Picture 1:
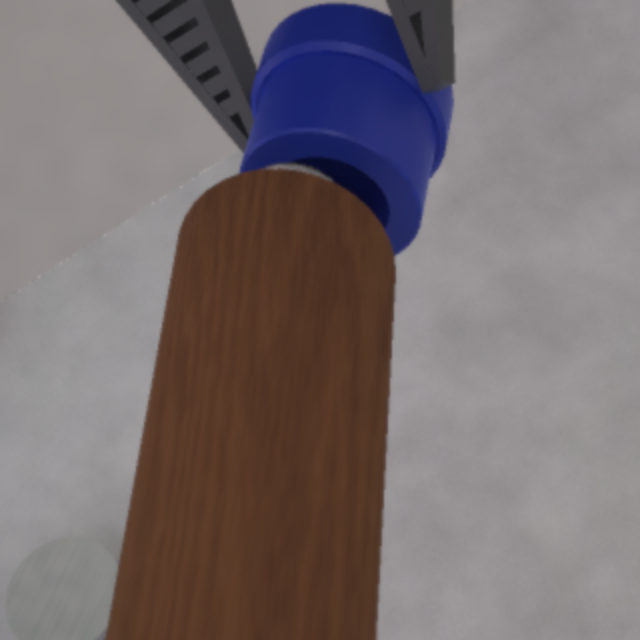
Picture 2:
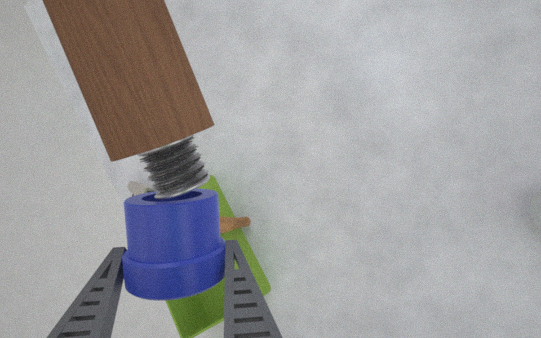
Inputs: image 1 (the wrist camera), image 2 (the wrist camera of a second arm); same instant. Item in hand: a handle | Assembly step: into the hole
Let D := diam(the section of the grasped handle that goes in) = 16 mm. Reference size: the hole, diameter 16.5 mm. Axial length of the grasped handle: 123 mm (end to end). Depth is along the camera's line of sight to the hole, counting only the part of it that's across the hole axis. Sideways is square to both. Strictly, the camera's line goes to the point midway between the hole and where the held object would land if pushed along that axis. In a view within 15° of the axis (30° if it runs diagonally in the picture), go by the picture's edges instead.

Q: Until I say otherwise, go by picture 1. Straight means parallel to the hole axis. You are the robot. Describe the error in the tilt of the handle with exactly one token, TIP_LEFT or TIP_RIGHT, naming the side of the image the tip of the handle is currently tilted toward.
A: TIP_LEFT
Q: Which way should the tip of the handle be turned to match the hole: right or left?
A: Right
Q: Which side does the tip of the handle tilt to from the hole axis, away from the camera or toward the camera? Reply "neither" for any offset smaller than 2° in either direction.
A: Away
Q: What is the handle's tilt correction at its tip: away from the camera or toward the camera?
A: The tip needs 17° toward the camera.
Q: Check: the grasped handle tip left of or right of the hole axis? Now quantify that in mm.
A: Left, 4.3 mm
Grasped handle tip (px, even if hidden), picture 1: (294, 213)
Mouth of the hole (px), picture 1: (330, 203)
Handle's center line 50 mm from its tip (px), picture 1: (266, 456)
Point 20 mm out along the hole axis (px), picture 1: (303, 315)
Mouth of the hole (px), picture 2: (172, 195)
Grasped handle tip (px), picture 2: (184, 188)
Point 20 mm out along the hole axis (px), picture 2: (167, 124)
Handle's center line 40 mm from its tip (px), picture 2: (123, 40)
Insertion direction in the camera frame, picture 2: [0.04, 0.99, 0.10]
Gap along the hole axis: 2.4 mm
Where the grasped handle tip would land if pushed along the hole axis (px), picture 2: (184, 196)
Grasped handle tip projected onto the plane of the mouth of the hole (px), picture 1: (297, 200)
